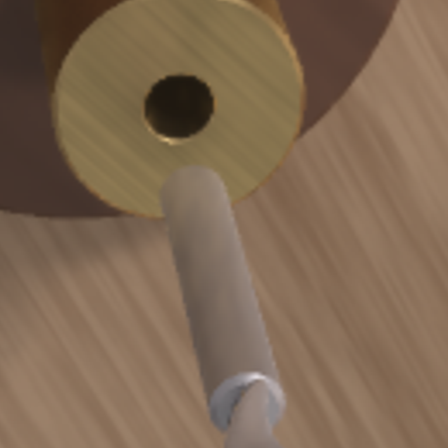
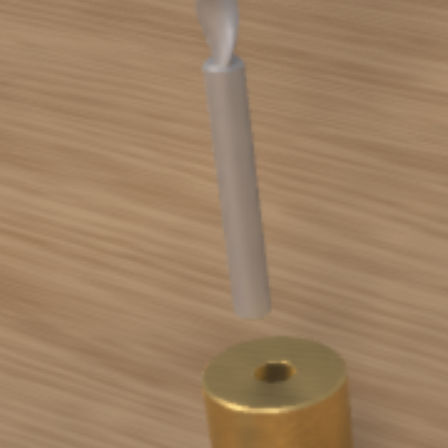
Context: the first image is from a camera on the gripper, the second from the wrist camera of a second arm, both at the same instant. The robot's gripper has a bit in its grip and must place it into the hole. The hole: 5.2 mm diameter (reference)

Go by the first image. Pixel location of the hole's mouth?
(179,108)
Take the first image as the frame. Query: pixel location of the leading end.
(191,192)
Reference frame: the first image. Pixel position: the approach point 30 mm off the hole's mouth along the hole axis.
(228,293)
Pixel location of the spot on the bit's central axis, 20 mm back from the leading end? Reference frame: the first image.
(225,321)
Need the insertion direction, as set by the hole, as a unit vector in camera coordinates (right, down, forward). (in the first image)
[0.00, -0.51, 0.86]
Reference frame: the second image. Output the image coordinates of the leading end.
(253,313)
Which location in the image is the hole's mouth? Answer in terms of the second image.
(274,371)
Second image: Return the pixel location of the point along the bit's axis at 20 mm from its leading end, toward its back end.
(234,160)
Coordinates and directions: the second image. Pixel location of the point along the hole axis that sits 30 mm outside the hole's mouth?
(248,143)
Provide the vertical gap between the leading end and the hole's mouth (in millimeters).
7
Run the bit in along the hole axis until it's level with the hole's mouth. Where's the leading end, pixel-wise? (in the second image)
(258,359)
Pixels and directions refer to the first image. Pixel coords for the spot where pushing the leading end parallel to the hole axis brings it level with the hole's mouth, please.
(182,155)
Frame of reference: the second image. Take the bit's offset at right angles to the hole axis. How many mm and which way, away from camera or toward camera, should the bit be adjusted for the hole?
3 mm toward the camera.
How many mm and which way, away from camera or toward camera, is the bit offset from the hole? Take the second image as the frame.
3 mm away from the camera.
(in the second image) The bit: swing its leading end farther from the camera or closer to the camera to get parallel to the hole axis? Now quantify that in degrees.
0°
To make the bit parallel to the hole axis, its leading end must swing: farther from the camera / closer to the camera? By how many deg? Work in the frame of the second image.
0°
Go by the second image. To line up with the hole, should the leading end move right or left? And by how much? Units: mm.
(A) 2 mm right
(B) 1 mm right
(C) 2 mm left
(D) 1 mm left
A
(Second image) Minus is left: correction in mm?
2 mm
